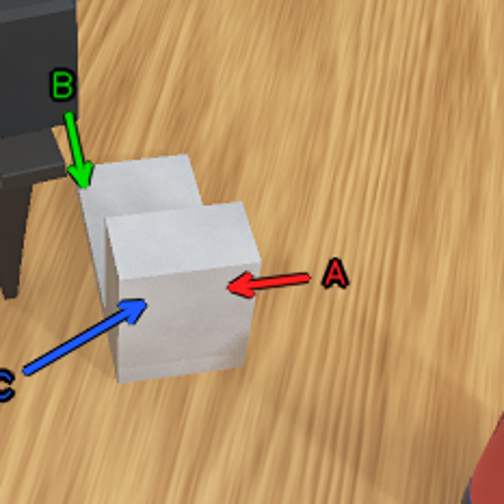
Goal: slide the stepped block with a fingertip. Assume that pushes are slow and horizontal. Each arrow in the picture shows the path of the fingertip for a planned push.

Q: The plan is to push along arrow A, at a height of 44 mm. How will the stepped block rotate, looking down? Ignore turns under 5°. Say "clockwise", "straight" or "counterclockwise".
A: clockwise
